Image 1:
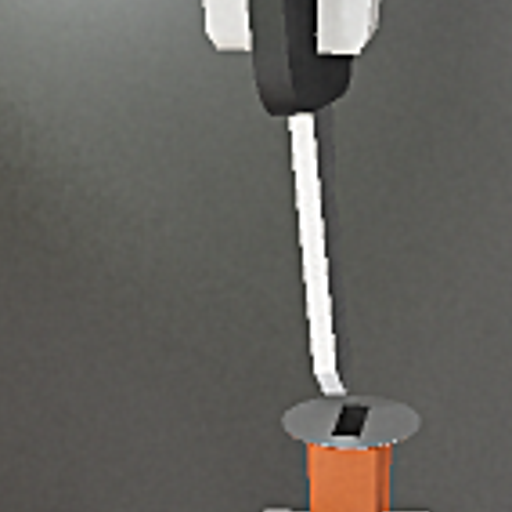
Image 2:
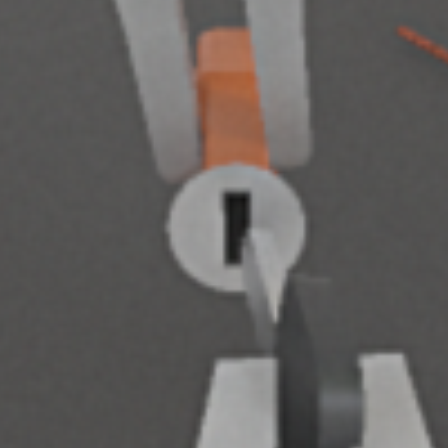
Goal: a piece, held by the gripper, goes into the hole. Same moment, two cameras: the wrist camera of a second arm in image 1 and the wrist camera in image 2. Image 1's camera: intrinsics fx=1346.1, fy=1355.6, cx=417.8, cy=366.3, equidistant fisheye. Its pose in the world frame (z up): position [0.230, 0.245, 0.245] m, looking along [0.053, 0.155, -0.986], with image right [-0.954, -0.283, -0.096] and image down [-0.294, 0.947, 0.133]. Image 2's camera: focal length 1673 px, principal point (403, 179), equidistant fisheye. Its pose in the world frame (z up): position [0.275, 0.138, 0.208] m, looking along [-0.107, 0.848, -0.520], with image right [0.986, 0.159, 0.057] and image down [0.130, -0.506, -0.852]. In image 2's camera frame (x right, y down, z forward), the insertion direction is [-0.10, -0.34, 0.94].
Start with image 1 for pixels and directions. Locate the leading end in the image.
(337, 389)
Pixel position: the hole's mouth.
(351, 420)
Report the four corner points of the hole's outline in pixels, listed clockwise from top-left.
(343, 404), (370, 406), (359, 437), (331, 435)
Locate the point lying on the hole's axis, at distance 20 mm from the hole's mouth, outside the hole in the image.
(352, 217)
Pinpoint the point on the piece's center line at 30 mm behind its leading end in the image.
(309, 79)
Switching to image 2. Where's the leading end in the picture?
(253, 253)
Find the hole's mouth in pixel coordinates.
(236, 228)
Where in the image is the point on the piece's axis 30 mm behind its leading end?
(293, 395)
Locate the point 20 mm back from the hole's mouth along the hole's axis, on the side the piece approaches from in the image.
(237, 311)
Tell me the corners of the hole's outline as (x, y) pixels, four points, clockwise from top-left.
(222, 190), (250, 190), (250, 266), (223, 266)
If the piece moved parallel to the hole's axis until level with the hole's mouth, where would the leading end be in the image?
(252, 244)
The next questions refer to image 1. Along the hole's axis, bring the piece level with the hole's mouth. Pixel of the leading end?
(337, 413)
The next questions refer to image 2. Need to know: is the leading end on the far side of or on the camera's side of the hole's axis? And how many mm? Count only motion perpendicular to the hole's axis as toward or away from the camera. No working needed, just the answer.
Far side, 1.7 mm
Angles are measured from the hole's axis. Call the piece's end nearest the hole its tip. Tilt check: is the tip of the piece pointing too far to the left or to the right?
left
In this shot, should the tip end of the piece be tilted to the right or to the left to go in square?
It should be tilted to the right.
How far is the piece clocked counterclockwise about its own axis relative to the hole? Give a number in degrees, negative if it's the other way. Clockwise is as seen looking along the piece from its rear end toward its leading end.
-5.5
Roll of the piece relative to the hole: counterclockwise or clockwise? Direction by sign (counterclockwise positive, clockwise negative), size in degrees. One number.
-5.5
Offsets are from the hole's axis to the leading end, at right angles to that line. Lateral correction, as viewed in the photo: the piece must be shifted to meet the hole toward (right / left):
Left
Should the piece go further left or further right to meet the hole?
left
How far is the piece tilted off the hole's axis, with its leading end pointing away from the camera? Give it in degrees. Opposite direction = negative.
-0.6
